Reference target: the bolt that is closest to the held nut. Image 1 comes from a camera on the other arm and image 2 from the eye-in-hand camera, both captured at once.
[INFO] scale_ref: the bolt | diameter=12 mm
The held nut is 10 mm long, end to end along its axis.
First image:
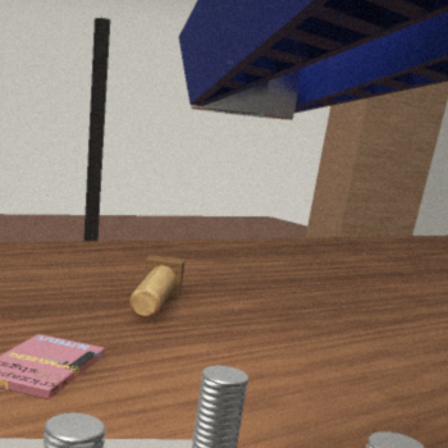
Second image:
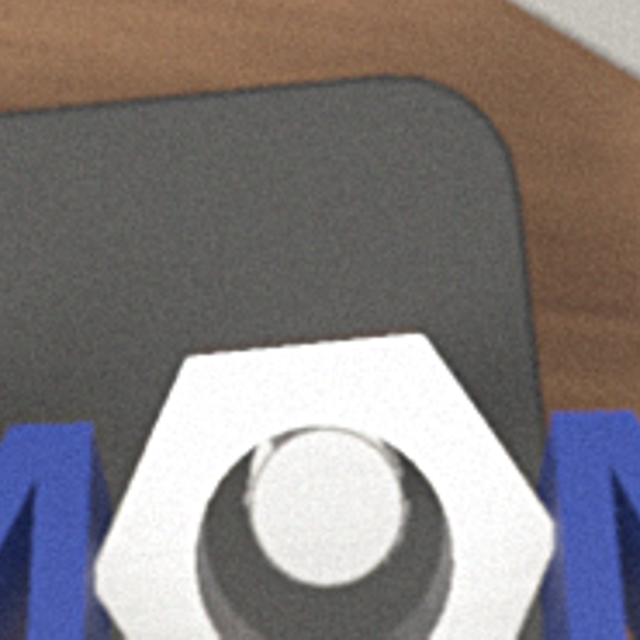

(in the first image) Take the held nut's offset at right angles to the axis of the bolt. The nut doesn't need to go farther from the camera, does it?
No, it doesn't.

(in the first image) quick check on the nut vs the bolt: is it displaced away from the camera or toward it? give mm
away from the camera, 3.8 mm
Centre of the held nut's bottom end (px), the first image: (241, 114)
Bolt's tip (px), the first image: (225, 373)
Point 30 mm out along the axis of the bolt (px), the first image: (244, 251)
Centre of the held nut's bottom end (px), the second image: (324, 527)
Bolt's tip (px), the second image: (327, 507)
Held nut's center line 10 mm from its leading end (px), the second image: (324, 556)
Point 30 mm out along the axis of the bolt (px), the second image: (328, 570)
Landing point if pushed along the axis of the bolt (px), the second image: (321, 419)
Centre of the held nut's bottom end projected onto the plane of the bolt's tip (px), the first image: (206, 365)

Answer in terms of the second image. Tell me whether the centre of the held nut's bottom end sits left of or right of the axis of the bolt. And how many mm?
0.4 mm left

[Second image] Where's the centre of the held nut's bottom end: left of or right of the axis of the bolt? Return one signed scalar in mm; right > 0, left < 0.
-0.4
